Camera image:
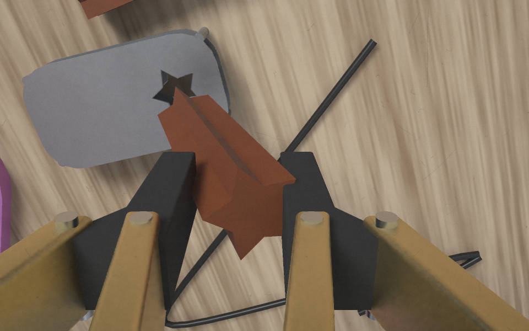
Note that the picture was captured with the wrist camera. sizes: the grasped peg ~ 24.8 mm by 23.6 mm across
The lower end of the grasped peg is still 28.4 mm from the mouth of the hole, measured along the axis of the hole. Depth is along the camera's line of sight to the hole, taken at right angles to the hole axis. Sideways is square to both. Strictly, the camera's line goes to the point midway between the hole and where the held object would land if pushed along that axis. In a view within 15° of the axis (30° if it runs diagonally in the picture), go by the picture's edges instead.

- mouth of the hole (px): [176, 92]
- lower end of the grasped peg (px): [186, 112]
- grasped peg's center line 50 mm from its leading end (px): [206, 141]
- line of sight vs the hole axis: 18°
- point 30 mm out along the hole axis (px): [165, 110]
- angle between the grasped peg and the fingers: 17°
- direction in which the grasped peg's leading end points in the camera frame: [-0.29, -0.31, 0.91]
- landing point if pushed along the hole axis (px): [194, 96]
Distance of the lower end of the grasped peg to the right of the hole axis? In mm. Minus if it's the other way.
+8.4
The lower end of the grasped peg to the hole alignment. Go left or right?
left
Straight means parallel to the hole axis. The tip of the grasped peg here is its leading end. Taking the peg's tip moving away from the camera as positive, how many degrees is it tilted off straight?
13°
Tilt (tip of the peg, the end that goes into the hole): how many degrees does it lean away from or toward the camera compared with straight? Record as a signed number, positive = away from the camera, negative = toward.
13°
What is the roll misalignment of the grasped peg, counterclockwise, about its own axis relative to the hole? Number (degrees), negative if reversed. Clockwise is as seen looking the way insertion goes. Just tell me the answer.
-13
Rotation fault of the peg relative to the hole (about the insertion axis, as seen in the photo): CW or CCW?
CW
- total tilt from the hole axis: 17°
